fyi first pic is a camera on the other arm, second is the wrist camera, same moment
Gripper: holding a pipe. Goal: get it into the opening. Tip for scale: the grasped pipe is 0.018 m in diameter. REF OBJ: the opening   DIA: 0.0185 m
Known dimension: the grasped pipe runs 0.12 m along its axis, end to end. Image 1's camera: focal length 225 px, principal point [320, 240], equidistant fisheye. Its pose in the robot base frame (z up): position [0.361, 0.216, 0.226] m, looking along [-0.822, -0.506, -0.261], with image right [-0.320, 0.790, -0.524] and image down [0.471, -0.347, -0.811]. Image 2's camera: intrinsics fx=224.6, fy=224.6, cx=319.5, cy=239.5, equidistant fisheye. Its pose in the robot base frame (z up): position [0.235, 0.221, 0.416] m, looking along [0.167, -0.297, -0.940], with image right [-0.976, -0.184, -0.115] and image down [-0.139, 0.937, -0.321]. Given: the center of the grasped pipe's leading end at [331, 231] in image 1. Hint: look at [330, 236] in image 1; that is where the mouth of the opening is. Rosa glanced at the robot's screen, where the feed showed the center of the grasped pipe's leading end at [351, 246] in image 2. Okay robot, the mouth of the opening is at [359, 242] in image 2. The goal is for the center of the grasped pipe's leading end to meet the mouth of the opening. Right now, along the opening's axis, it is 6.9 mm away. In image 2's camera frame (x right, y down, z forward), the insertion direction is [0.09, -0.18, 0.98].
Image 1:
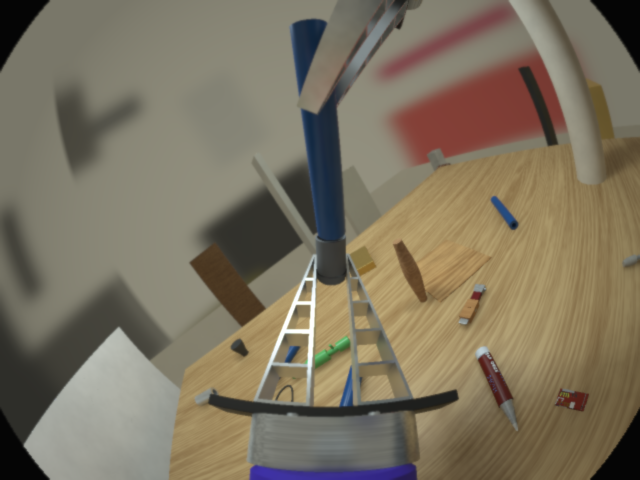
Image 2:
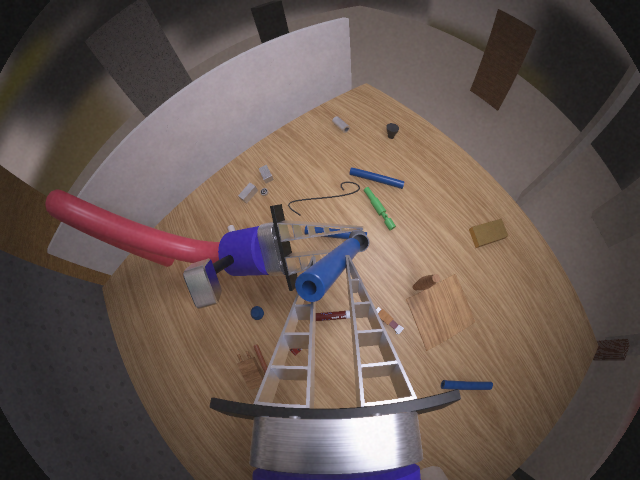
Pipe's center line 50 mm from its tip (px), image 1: [323, 153]
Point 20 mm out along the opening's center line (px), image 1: [329, 207]
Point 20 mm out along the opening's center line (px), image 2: [361, 246]
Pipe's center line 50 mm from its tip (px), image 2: [340, 257]
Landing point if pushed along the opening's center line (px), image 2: [351, 245]
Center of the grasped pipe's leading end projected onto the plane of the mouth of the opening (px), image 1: [331, 241]
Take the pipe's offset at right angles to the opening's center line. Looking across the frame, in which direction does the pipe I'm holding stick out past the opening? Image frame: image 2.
To the left.
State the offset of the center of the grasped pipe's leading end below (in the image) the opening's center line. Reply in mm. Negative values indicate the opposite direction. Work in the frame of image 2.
2.6
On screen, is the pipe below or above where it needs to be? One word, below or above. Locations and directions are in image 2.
below
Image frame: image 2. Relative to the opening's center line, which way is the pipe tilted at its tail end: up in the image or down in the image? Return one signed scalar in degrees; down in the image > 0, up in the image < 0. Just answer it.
-1
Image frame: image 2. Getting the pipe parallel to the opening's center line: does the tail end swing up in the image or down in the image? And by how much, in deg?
Down, 1°
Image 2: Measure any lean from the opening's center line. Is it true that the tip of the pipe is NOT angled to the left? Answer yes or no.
yes
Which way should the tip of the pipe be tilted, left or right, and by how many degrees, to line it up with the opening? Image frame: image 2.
Left, 14 degrees
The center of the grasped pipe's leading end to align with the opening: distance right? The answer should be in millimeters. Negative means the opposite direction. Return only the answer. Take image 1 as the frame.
-0.8
